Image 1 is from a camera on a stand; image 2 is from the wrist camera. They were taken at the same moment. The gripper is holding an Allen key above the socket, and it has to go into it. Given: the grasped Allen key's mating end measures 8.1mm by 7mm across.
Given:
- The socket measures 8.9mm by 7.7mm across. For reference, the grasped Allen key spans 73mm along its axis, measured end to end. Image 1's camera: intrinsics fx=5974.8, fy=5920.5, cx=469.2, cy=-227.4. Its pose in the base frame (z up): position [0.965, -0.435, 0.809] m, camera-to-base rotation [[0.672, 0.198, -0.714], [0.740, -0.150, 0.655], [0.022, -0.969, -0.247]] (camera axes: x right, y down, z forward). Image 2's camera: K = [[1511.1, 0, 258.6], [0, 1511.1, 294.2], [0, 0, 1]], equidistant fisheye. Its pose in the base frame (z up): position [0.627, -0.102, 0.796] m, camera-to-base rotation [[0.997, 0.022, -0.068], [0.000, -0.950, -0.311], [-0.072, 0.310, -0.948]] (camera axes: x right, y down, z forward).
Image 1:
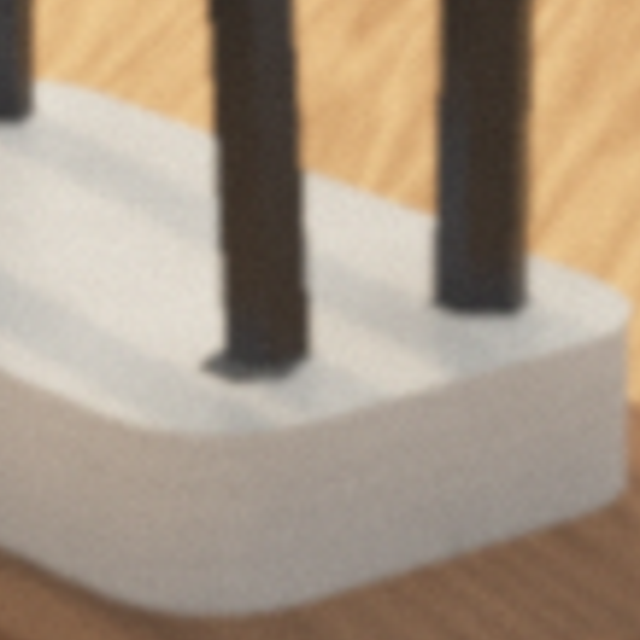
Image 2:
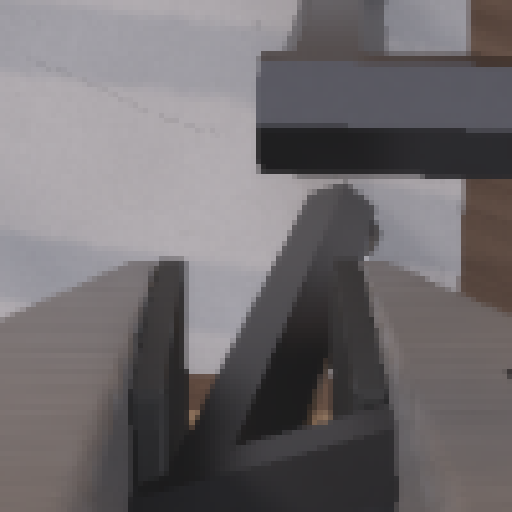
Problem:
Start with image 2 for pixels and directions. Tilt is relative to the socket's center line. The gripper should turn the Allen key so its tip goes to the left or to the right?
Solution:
So the tip goes to the left.
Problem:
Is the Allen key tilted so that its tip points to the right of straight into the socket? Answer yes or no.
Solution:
yes
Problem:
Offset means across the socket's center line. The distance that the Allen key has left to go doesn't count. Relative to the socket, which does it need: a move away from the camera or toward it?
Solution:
away
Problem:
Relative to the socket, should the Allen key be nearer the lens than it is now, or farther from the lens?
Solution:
Farther
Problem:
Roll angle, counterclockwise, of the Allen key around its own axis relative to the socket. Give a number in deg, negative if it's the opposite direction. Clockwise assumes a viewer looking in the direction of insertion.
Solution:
20
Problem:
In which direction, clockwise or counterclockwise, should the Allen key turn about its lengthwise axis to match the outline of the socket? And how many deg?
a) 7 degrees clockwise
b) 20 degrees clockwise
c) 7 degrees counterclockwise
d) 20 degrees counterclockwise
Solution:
b
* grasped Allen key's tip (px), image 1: [268, 355]
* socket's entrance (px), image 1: [250, 365]
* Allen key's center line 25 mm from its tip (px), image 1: [253, 51]
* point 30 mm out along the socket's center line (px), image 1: [255, 5]
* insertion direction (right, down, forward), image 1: [-0.02, 0.97, 0.25]
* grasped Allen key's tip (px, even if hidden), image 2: [339, 217]
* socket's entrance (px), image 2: [339, 234]
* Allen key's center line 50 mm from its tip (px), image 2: [264, 401]
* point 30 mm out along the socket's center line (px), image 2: [332, 330]
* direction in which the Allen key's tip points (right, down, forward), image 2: [0.16, -0.31, 0.94]
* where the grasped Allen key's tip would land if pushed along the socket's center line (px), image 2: [339, 216]
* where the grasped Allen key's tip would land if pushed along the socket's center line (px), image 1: [268, 360]
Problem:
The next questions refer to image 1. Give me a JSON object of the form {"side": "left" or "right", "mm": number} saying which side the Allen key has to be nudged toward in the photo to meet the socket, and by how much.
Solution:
{"side": "left", "mm": 1.4}
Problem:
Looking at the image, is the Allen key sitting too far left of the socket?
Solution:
No
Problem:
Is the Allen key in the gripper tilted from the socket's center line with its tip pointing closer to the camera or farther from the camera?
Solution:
closer
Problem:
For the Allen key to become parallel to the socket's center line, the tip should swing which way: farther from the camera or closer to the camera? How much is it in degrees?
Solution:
farther, 4 degrees
